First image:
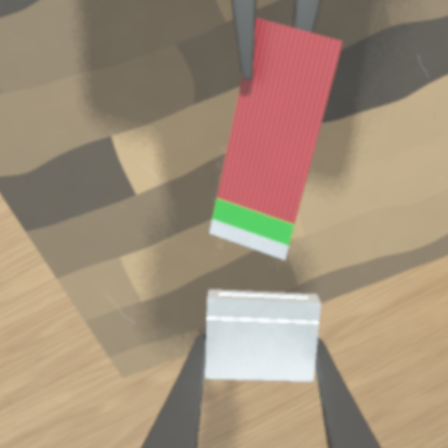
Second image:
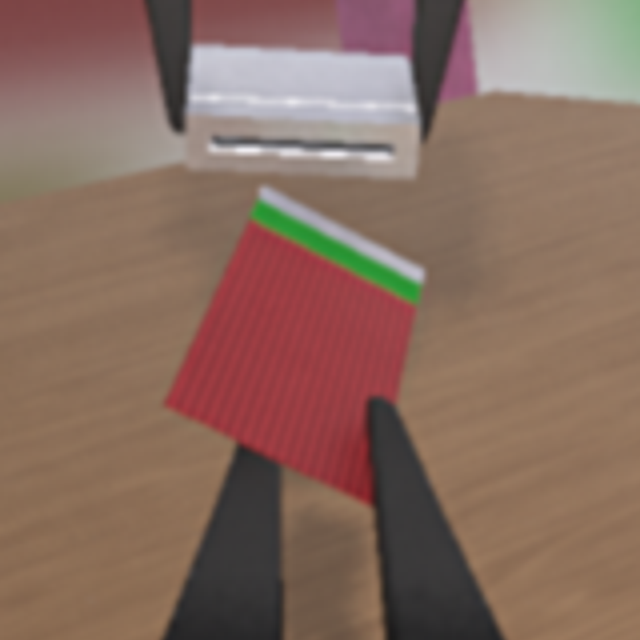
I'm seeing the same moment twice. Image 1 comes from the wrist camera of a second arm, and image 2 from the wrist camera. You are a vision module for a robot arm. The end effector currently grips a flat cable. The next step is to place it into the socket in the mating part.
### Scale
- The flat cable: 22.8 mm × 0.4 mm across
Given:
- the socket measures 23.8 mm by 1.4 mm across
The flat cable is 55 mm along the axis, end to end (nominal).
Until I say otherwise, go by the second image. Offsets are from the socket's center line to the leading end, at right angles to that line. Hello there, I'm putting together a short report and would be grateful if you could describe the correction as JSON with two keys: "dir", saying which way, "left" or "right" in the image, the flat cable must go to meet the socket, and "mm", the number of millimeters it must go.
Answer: {"dir": "left", "mm": 4.6}

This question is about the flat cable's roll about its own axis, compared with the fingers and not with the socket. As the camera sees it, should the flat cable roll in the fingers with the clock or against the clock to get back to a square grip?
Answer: against the clock

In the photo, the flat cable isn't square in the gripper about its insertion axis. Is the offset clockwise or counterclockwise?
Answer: Clockwise

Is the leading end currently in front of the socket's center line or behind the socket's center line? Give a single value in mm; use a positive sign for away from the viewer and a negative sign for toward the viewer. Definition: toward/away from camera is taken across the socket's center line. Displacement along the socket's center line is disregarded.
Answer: 6.0

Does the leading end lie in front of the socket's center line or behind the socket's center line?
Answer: behind

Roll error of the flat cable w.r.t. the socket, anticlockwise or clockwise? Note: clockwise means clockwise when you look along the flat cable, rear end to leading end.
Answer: clockwise

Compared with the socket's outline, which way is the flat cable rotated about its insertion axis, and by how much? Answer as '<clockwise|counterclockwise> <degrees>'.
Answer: clockwise 23

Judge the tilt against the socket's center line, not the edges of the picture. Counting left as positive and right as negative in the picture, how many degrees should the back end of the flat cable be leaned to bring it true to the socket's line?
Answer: -10°

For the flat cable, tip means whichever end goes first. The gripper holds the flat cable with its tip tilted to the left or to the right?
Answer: The tip is tilted to the right.

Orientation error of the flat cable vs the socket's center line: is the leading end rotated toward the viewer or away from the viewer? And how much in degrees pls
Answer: away, 5°

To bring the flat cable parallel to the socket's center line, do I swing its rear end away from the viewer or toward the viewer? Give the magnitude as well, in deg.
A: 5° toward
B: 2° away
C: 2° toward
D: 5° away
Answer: D

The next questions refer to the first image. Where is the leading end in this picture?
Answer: [246, 246]

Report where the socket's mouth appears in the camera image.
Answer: [264, 296]

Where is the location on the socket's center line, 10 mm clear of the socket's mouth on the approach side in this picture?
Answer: [266, 260]

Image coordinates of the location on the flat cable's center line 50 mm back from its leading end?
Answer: [292, 52]

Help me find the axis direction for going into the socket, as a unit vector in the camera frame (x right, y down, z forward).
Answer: [-0.08, 0.94, 0.34]

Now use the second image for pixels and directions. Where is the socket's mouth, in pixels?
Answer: [303, 147]

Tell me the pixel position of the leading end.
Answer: [344, 230]

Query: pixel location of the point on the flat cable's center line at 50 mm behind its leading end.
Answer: [279, 430]

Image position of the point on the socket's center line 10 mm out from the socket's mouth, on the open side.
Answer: [304, 181]

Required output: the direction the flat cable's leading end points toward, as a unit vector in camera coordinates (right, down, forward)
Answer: [0.05, -0.49, 0.87]

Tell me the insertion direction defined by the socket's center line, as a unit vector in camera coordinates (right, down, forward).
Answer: [-0.11, -0.56, 0.82]

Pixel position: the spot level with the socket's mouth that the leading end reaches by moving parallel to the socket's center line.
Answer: [340, 186]

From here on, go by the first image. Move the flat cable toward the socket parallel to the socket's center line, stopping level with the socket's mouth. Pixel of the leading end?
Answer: [244, 289]
